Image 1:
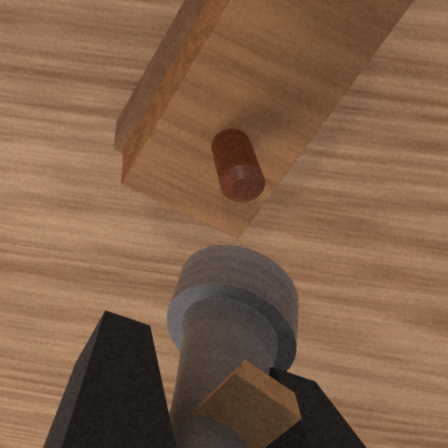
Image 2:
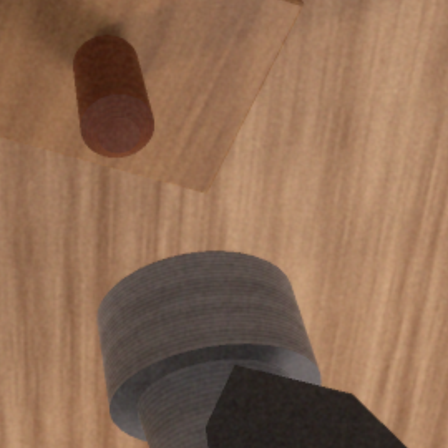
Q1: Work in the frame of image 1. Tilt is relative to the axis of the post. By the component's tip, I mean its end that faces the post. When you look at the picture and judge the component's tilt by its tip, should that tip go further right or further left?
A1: The tip should go further left.

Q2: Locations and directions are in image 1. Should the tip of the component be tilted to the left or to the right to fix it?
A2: The tip should be tilted to the left.

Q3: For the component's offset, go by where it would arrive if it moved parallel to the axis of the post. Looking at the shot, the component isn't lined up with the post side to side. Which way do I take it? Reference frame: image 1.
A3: Right

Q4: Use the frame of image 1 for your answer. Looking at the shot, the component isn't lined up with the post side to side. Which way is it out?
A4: Left

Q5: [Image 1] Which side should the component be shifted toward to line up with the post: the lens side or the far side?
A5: the lens side
